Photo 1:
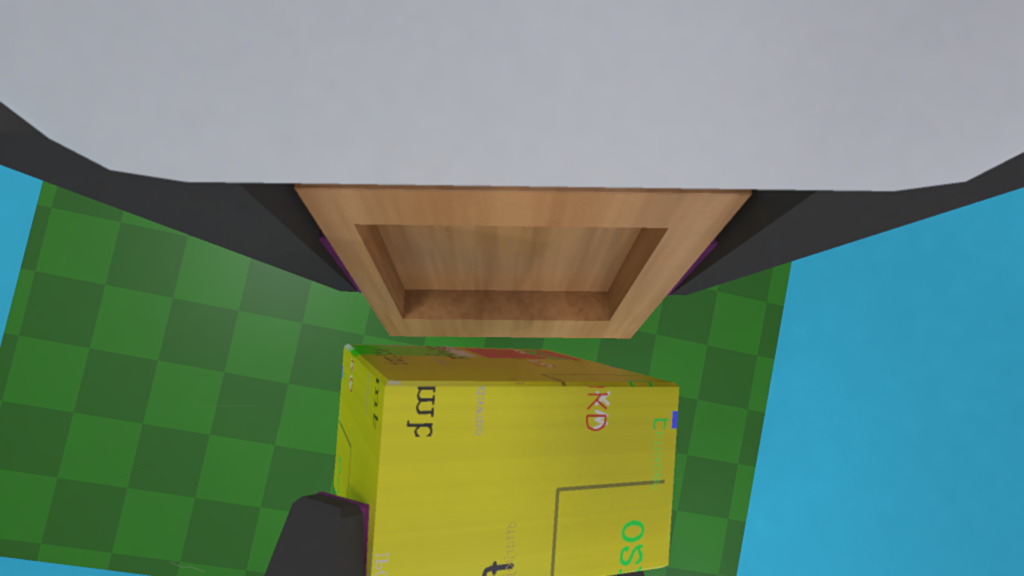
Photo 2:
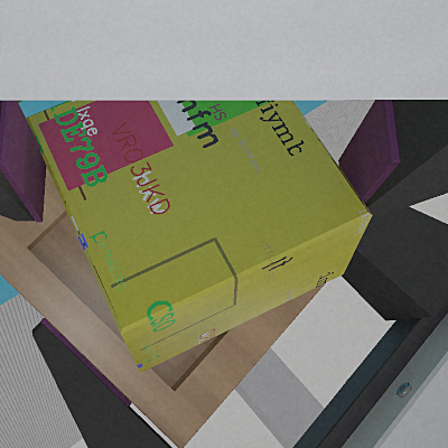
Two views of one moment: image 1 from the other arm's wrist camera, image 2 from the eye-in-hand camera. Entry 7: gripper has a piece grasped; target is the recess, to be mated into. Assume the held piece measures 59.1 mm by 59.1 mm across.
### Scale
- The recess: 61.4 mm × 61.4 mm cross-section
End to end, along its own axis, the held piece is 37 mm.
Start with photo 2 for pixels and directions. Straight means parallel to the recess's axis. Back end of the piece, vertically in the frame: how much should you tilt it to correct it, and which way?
16°, down
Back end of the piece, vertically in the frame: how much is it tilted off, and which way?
16°, up
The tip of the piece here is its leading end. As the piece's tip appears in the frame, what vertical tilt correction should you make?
Tip tilted up
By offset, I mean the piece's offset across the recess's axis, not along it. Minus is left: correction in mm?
-4 mm
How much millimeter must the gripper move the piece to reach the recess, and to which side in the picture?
4 mm to the left
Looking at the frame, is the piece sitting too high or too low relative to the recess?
Too high
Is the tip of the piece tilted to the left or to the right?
The tip is tilted to the right.
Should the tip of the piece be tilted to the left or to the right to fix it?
The tip should be tilted to the left.
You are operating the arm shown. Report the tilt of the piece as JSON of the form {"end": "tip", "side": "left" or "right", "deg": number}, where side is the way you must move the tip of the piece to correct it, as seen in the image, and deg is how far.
{"end": "tip", "side": "left", "deg": 12}
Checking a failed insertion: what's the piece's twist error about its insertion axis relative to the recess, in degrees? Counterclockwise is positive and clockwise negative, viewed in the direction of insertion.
-22°
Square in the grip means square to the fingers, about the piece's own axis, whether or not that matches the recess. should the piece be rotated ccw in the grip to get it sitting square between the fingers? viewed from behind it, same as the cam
no
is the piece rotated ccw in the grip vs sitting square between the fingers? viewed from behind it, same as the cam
yes
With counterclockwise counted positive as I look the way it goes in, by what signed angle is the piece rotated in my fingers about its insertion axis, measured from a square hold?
25°
